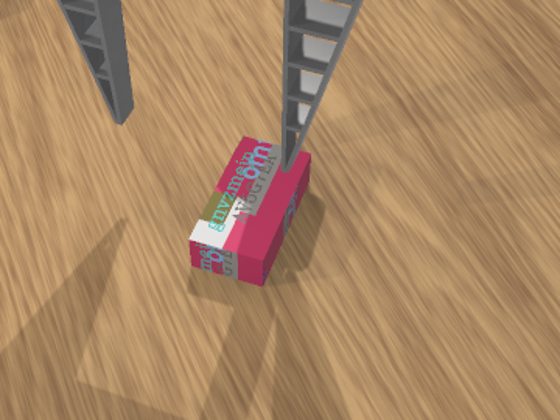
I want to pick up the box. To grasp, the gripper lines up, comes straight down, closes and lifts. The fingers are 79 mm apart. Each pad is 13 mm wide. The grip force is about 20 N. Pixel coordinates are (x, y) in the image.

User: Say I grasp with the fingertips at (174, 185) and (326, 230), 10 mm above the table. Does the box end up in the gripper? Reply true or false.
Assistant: true
